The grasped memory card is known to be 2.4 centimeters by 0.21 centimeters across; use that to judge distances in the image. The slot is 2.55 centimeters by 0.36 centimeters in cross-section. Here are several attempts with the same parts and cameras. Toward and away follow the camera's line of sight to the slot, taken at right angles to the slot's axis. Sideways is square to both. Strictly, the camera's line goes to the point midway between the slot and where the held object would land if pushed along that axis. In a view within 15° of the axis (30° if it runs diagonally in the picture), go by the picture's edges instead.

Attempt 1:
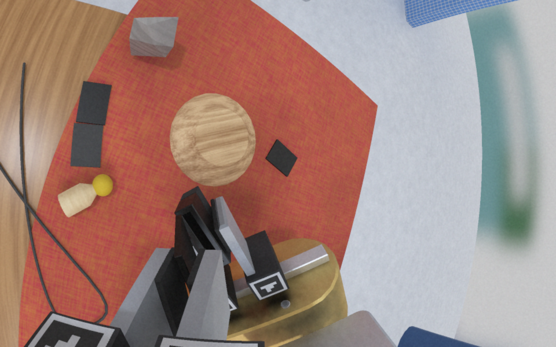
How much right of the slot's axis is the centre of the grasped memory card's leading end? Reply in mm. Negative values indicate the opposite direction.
-5

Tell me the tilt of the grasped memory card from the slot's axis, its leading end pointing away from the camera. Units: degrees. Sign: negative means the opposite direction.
6

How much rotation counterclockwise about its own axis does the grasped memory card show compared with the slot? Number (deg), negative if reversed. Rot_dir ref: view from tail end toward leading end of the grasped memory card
-14

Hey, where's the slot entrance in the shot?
[203, 239]

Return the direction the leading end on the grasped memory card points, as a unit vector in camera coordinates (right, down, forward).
[-0.33, -0.18, 0.93]

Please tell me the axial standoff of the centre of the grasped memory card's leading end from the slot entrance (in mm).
8 mm

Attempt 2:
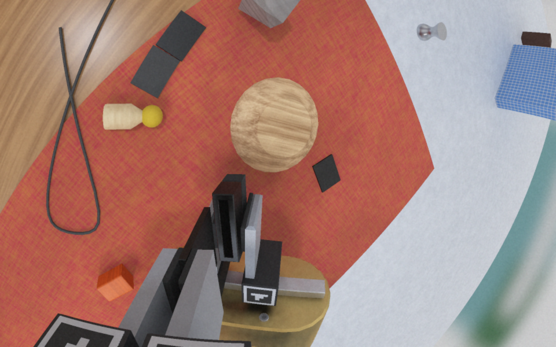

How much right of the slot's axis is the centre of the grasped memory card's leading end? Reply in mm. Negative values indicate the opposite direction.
-4

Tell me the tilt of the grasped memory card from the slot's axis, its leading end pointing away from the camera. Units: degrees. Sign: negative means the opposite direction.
3

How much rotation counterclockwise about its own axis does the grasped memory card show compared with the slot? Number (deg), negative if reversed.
0

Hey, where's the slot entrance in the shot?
[225, 230]

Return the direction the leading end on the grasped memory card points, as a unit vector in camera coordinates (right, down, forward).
[-0.03, -0.30, 0.95]

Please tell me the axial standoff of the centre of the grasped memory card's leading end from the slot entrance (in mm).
7 mm

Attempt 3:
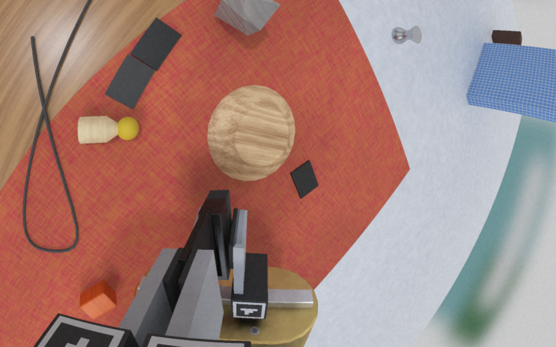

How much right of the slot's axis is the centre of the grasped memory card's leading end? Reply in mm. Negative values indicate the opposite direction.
-3

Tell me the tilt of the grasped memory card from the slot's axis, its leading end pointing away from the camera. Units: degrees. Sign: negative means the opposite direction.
0

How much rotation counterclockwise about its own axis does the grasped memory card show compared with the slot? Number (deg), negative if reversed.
0

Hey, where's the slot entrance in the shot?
[213, 249]

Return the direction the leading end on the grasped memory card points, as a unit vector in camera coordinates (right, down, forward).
[-0.03, -0.30, 0.95]

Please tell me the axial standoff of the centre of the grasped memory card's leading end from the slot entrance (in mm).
1 mm

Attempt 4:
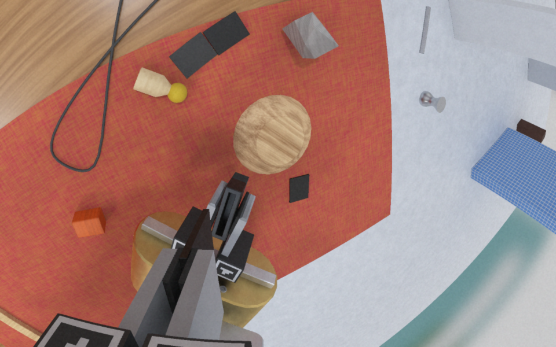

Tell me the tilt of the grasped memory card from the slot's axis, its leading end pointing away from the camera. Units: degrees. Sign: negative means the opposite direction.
5

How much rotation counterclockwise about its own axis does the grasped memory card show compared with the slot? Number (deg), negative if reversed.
21

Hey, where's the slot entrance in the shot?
[225, 215]

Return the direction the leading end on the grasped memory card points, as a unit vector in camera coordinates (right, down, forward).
[-0.05, -0.26, 0.96]

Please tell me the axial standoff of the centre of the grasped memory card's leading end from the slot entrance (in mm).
38 mm

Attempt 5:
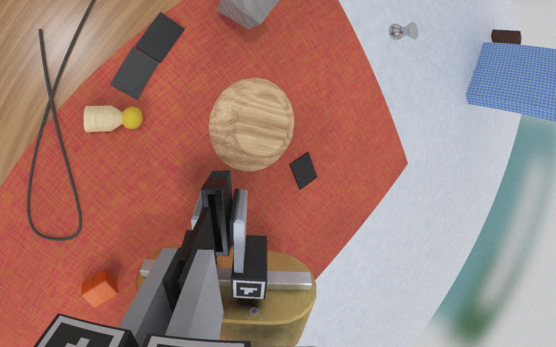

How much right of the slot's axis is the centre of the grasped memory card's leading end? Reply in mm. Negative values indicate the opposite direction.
0

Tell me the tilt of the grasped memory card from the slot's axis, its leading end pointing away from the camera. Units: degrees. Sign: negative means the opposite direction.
0

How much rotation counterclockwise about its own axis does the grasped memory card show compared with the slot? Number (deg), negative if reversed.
0

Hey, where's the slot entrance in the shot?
[215, 224]

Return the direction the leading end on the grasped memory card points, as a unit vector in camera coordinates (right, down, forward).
[-0.03, -0.30, 0.95]

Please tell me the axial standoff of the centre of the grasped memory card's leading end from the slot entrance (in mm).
9 mm
